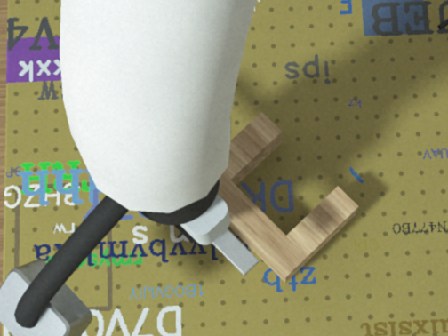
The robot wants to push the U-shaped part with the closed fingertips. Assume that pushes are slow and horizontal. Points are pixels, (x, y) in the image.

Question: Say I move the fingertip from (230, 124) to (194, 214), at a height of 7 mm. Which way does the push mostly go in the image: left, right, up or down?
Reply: down

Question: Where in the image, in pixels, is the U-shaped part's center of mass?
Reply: (266, 204)

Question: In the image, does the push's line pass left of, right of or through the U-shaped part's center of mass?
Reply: Left of it

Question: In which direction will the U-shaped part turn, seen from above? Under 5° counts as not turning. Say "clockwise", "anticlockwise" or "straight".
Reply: anticlockwise
